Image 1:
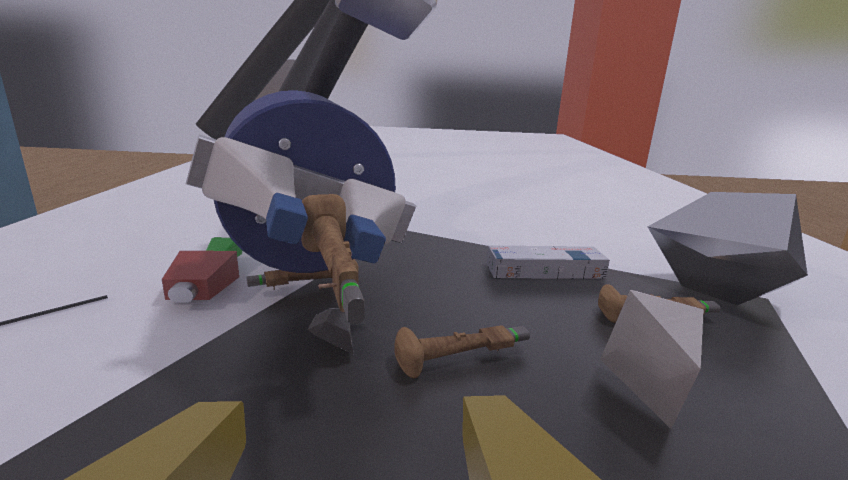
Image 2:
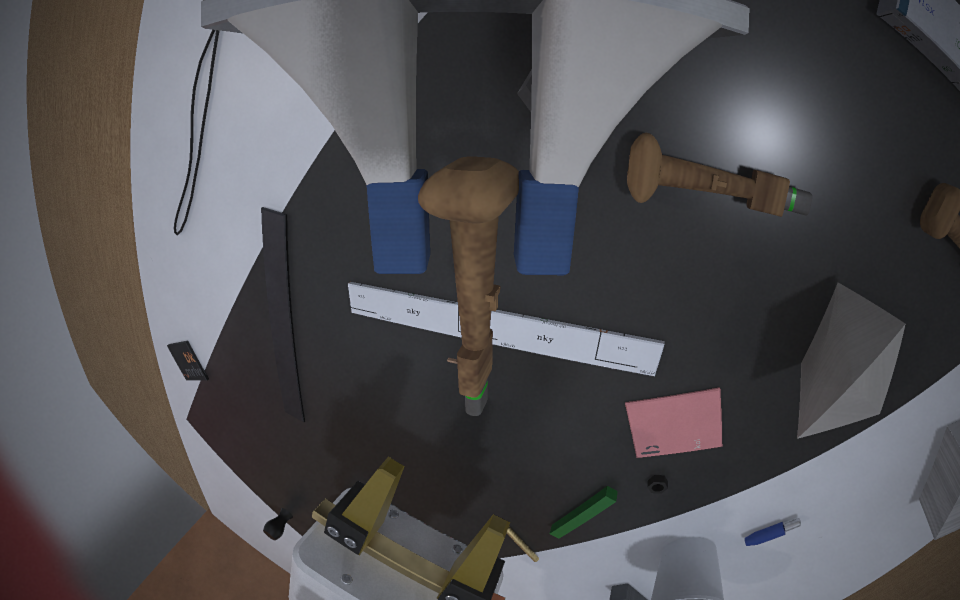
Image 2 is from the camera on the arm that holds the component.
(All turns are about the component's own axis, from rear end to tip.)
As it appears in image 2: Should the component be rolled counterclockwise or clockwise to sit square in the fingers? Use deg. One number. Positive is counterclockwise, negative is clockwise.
20.0
